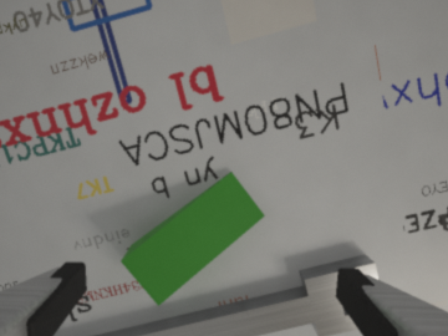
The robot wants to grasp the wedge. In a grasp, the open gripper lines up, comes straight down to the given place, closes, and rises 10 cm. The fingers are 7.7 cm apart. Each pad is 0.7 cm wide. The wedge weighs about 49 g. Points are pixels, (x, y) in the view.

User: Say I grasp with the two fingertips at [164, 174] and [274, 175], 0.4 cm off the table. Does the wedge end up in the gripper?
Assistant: No.
